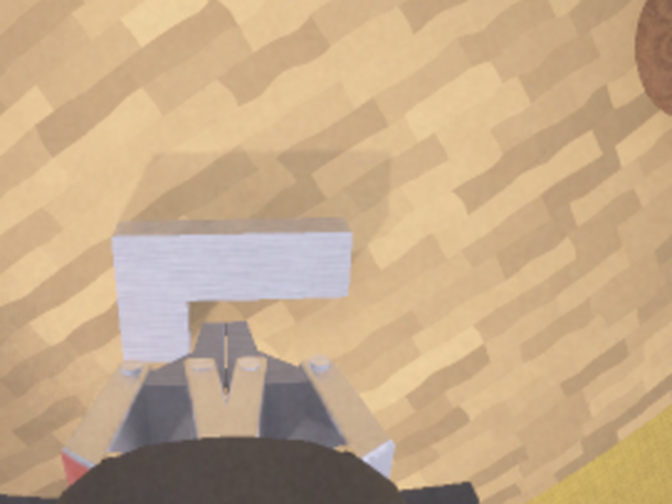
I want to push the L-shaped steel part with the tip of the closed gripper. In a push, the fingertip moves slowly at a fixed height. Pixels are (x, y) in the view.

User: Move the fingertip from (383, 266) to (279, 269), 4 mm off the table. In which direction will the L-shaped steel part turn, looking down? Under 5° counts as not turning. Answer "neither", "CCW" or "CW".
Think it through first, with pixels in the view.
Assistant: In the view, it goes mostly left.
The center of mass is at (213, 274).
The push's line passes through the center of mass.
Pushing left, through the center of mass, slides it with almost no turn.
Answer: neither
